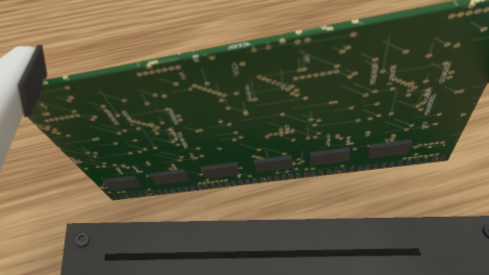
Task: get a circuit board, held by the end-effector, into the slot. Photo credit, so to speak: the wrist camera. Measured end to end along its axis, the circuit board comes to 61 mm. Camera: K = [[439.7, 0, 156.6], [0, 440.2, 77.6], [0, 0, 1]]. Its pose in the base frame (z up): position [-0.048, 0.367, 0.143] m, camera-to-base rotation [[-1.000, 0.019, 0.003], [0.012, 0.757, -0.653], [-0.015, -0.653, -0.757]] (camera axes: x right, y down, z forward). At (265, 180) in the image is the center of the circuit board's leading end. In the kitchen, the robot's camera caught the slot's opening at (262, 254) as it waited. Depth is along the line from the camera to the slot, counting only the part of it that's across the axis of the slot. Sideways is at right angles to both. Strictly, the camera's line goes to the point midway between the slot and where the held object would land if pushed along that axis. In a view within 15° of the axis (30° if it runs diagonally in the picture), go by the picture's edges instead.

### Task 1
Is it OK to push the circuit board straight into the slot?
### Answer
No. Tilt the circuit board's top 12° right and 11° away from the camera, pivoting on its bottom. Move the circuit board 7.0 mm right and 12.5 mm towards the camera. Then push it straight in.
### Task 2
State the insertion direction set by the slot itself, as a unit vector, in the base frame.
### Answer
[0.00, 0.00, -1.00]
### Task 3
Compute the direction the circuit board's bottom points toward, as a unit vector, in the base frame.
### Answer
[-0.28, -0.06, -0.96]
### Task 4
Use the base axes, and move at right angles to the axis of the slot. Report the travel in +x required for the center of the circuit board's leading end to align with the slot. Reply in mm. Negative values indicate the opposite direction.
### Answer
0.1
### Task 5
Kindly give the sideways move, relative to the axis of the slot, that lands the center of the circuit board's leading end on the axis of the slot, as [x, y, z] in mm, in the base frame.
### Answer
[0.1, 14.3, 0.0]
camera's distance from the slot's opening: 14.5 cm
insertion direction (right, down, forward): [0.01, 0.65, 0.76]
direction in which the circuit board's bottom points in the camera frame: [0.29, 0.57, 0.77]
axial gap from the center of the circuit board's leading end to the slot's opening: 19.5 mm
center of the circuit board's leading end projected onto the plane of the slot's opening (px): (255, 209)
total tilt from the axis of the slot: 16°
